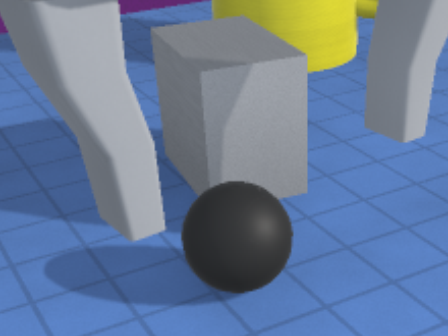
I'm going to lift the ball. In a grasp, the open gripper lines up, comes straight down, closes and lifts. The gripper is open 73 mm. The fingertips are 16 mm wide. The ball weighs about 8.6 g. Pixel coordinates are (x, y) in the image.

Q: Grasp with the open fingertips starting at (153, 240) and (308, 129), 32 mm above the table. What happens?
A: The fingers miss it, and close on air.
